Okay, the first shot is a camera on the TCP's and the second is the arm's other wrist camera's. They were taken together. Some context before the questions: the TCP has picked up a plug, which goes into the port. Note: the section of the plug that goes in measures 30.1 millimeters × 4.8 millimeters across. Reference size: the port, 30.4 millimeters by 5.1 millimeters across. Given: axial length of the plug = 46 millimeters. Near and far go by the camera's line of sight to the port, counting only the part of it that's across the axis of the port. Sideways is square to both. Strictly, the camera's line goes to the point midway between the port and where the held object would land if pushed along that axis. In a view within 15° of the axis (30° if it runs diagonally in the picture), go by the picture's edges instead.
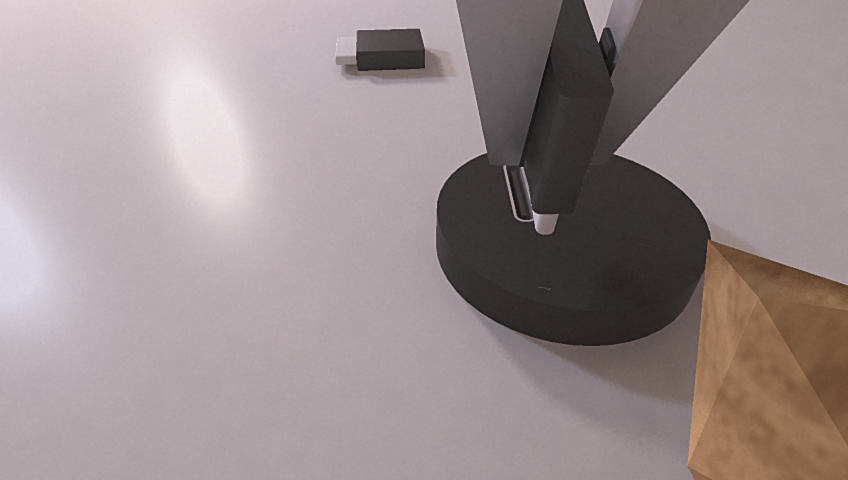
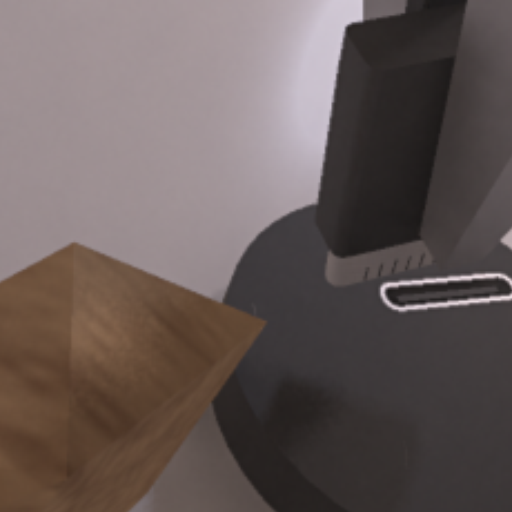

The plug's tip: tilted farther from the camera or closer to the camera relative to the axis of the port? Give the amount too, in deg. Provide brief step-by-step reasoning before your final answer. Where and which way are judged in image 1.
If it were straight, the plug would be seen about 56° from end-on
It's seen about 42° from end-on
Its rear end leans 56 - 42 = 14° closer to the camera, so its tip points farther from the camera
Answer: 14° farther
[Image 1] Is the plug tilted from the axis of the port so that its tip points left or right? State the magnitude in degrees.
2° left
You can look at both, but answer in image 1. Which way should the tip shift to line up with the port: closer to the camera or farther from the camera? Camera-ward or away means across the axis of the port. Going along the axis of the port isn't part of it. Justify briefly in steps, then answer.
Image 1: tip at (537,190), port at (518,190)
Image 2: tip at (406,259), port at (451,291)
Let g be the gap along the axis, d the offset away from image 1's camera, and s the offset to the right in image 1
s ≈ 5.4 mm
In image 1 it looks 0.5 mm out along the axis: 0.82 g + 0.57 d - 0.01 s = 0.5
In image 2 it looks -9.4 mm across the axis (right is positive): 0.77 d + 0.64 s = -9.4
Solving: g = 12.3 mm, d = -16.7 mm
Answer: Farther
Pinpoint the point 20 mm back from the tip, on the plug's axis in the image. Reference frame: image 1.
(550,136)
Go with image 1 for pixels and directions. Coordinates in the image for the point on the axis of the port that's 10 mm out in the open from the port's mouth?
(522,163)
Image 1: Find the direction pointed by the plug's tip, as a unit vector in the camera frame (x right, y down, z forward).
[0.03, 0.57, 0.82]
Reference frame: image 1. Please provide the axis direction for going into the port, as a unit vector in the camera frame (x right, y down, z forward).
[0.00, 0.76, 0.65]
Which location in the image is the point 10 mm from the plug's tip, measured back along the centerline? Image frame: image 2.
(418,219)
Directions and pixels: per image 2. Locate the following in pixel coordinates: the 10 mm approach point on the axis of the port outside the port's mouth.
(476,256)
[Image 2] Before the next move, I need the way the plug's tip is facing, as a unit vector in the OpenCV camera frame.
[-0.02, 0.58, 0.81]
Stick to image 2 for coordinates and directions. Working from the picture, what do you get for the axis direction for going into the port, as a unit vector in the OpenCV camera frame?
[-0.26, 0.60, 0.76]
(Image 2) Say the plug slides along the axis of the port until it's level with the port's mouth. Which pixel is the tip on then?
(378,303)
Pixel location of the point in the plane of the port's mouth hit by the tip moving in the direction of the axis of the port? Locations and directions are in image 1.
(531,225)
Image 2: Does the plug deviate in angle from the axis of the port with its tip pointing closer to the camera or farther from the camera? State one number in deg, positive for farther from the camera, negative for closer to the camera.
10
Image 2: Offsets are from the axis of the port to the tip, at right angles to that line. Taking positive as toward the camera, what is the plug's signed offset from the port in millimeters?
+14.4 mm
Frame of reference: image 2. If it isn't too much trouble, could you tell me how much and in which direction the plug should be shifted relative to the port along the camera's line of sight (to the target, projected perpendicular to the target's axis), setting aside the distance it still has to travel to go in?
14.4 mm away from the camera
